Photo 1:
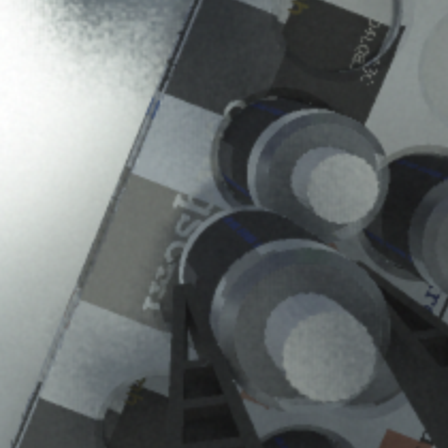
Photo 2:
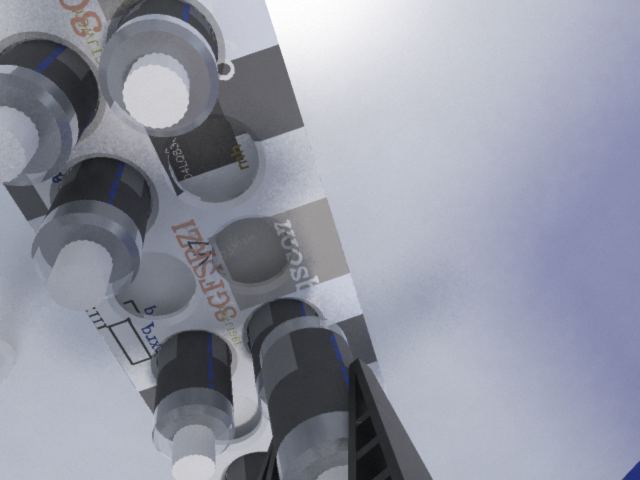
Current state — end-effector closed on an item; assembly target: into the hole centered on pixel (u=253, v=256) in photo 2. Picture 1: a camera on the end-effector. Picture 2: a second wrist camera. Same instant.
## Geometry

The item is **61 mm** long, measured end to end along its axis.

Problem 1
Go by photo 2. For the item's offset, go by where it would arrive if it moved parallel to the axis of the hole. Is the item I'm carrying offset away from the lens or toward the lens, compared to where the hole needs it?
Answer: It's offset away from the lens.
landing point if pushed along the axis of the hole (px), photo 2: (286, 279)
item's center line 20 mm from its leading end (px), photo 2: (315, 395)
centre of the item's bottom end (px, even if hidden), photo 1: (244, 270)
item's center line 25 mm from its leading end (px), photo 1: (273, 299)

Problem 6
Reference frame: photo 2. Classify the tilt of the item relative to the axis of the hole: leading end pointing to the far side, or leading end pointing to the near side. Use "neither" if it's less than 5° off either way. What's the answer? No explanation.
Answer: neither
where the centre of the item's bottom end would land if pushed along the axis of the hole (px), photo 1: (211, 233)
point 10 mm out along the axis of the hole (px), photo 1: (228, 309)
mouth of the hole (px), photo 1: (220, 298)
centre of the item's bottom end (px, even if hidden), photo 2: (302, 347)
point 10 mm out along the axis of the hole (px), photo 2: (255, 271)

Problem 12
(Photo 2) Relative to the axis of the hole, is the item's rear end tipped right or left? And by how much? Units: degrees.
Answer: 1.0° right

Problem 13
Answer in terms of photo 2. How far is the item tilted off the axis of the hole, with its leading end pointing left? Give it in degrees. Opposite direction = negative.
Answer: 1.0
